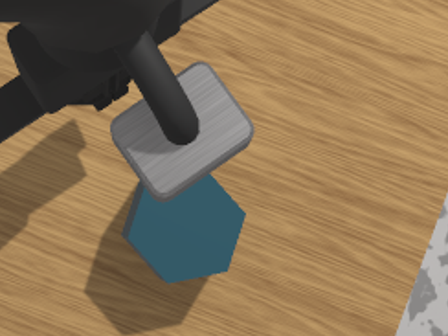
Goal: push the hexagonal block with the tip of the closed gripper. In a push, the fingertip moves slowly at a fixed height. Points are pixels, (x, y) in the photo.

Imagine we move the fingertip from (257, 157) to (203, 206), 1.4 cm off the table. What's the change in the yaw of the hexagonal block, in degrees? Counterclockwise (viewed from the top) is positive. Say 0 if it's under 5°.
0
